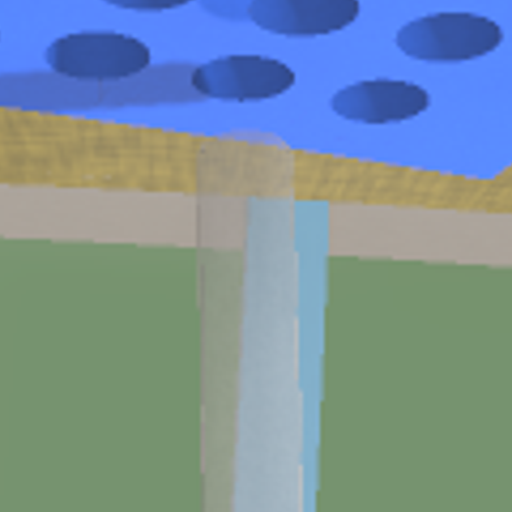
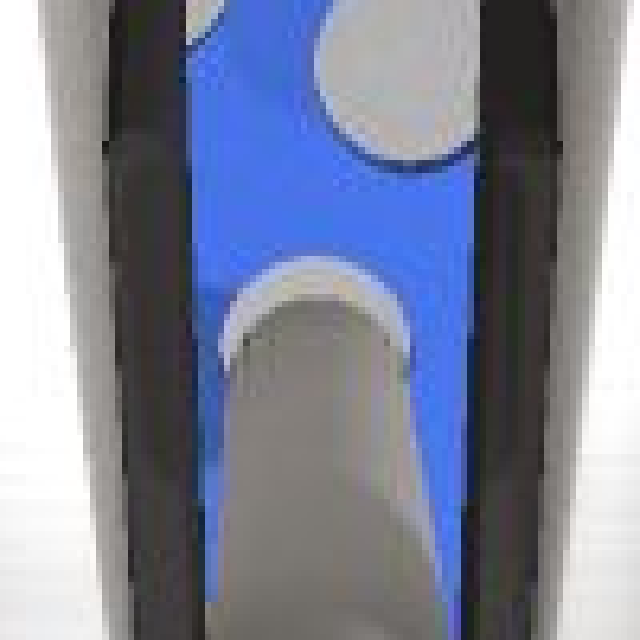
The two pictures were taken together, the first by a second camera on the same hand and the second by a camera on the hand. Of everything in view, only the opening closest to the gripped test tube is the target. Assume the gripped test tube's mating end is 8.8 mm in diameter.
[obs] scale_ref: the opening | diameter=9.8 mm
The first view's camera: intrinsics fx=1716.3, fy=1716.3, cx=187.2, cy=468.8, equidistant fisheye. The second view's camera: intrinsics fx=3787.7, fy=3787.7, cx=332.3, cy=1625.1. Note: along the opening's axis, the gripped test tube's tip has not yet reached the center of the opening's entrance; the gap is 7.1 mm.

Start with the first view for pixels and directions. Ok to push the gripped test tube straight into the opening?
Yes. It's lined up and straight, so guide it straight in.
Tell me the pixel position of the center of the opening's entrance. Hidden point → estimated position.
[243, 79]
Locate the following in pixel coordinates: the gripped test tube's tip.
[244, 147]
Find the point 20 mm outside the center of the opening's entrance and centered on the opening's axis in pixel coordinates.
[247, 276]
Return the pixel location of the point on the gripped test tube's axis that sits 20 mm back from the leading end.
[249, 351]
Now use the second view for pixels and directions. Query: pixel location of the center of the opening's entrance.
[315, 358]
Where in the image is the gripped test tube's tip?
[317, 387]
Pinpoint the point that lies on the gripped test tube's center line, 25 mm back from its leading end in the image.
[322, 491]
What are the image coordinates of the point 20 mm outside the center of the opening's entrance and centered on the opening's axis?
[318, 433]
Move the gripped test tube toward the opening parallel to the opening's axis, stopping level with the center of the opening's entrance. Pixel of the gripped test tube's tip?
[316, 362]
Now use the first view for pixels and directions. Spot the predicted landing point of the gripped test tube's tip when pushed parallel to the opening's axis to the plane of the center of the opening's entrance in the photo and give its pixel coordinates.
[243, 79]
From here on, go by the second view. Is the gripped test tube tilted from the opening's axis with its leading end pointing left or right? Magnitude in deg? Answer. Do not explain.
0.1 deg left
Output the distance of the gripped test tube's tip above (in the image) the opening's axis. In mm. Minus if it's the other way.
-0.2
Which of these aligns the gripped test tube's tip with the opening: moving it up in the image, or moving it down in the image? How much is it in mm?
0.2 mm up
